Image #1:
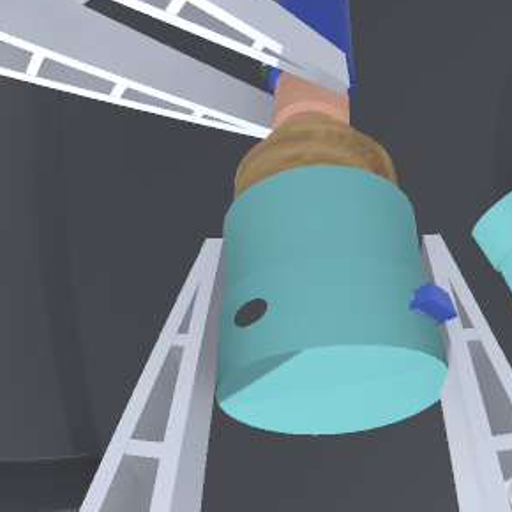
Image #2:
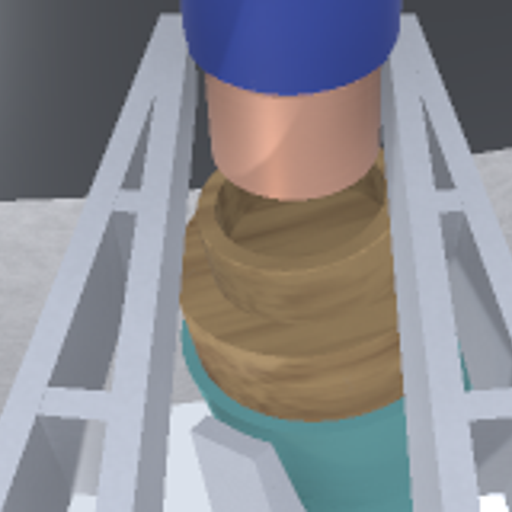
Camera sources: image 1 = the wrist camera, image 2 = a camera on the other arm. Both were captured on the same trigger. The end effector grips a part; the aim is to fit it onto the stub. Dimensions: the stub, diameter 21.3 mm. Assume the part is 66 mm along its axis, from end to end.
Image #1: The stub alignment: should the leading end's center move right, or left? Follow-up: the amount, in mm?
Left, 1 mm
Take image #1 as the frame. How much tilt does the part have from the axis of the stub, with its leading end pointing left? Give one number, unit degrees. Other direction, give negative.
3.3
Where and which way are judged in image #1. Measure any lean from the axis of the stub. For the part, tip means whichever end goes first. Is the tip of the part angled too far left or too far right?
Too far left
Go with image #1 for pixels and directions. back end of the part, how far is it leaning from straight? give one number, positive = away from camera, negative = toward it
-7.0°
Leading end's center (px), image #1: [313, 158]
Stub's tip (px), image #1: [311, 133]
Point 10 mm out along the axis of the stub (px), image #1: [310, 162]
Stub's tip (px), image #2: [295, 152]
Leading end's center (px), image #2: [299, 196]
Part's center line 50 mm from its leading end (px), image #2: [346, 406]
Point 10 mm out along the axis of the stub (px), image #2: [297, 206]
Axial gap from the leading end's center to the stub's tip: 9 mm
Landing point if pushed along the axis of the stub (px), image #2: [298, 149]
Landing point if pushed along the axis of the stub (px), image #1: [313, 133]
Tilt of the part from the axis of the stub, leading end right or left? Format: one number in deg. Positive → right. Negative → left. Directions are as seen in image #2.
-7.6
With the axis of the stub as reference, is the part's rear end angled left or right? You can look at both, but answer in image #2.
Right
